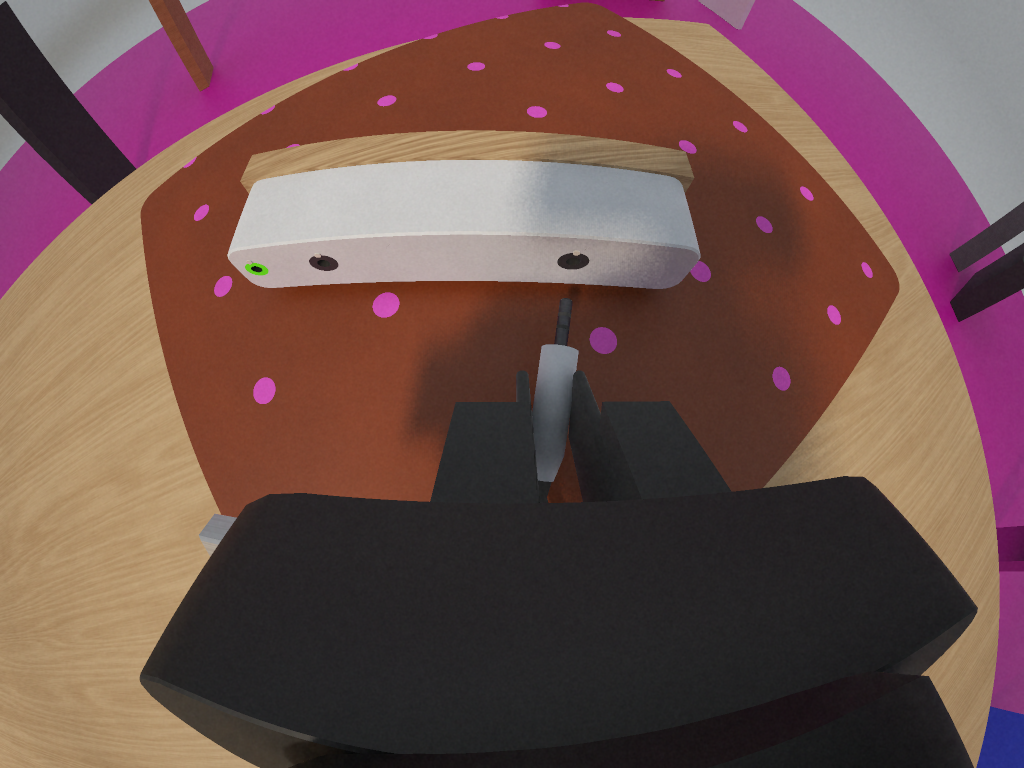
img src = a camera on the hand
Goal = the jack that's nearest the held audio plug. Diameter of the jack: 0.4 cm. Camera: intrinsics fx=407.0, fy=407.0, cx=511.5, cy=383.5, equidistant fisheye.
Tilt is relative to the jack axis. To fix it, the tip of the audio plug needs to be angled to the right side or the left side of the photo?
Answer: It needs to be angled to the left side.
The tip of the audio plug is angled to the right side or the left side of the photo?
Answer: It is angled to the right side.
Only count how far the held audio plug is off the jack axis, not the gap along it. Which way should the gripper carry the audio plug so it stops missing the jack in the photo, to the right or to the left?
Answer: It should carry it to the right.
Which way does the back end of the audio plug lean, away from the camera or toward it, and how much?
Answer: Away from the camera, 6 degrees.
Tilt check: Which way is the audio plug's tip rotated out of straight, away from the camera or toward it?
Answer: The tip is rotated 6° toward the camera.
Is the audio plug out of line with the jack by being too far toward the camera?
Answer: No
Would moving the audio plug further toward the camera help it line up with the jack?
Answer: Yes
